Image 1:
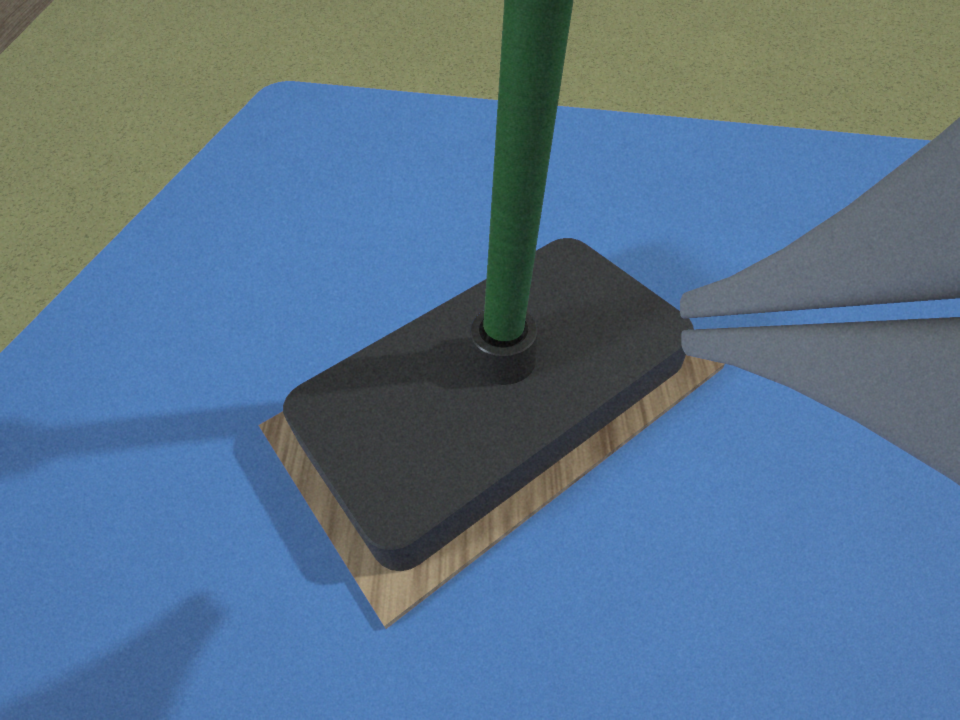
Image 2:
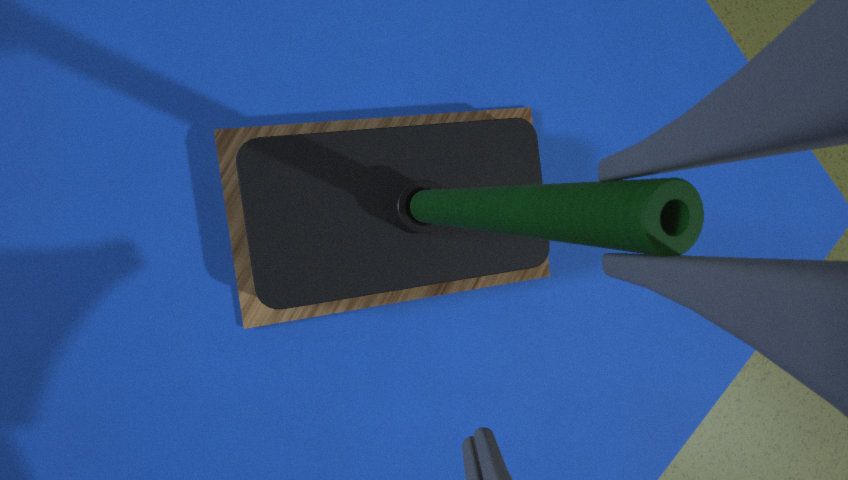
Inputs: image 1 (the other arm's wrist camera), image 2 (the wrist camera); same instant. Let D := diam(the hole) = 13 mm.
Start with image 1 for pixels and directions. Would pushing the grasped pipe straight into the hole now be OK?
Not yet. Tilt the grasped pipe's rear end 5 degrees to the left and 2 degrees further from the camera, pivoting on its leading end. Then slide it straight in.
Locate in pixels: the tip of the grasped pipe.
(503, 325)
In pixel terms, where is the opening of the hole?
(503, 328)
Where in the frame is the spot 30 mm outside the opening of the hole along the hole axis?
(502, 253)
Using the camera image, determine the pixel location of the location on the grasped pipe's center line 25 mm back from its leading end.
(510, 265)
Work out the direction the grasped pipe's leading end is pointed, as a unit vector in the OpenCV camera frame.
[-0.04, 0.60, 0.80]
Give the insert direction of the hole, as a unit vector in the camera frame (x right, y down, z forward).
[0.04, 0.63, 0.78]
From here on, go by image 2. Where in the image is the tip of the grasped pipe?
(425, 206)
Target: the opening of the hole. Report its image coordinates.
(424, 206)
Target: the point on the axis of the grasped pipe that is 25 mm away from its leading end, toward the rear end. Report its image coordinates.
(449, 207)
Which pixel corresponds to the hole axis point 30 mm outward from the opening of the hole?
(448, 201)
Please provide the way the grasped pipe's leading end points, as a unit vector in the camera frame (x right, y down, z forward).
[-0.32, -0.09, 0.94]
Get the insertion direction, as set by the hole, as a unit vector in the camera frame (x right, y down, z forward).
[-0.27, -0.02, 0.96]
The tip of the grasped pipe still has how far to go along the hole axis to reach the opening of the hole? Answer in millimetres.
2 mm
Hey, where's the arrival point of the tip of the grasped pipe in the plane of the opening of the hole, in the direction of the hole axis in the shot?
(424, 206)
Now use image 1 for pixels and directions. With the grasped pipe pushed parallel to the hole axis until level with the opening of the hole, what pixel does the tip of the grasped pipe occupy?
(503, 328)
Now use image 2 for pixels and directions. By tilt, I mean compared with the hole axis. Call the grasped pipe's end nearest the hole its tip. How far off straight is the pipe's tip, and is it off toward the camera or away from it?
2°, toward the camera
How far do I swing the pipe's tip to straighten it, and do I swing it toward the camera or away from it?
2°, away from the camera
